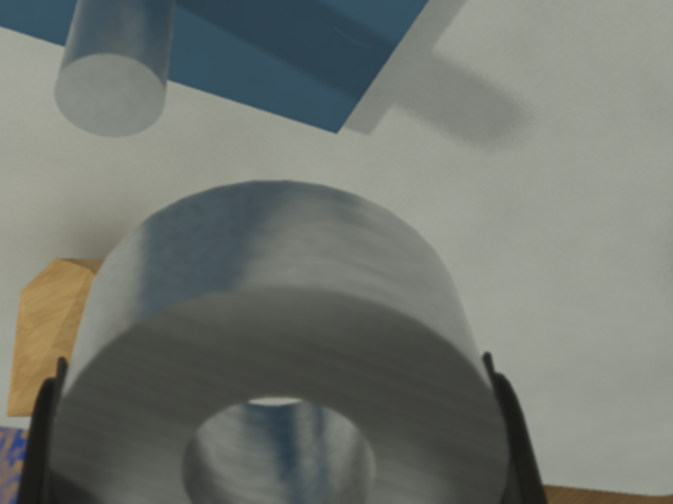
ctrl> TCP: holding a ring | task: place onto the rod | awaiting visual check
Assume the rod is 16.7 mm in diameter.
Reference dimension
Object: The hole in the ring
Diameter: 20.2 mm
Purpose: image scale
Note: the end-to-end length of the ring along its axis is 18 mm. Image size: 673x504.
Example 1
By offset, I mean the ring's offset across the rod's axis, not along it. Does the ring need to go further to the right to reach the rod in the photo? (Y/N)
N
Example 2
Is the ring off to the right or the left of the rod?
It's off to the right.
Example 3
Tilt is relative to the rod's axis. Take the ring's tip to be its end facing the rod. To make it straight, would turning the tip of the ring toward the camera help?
Yes
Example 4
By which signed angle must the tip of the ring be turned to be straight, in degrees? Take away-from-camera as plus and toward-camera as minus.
-15°
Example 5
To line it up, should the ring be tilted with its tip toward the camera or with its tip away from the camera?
Tilt it 15° with its tip toward the camera.
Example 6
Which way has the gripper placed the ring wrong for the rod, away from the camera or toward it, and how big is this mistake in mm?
Away from the camera, 9.0 mm.
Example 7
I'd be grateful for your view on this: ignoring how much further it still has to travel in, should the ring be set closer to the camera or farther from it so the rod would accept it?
closer
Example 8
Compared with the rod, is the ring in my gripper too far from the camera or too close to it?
It's too far from the camera.
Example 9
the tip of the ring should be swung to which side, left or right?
left
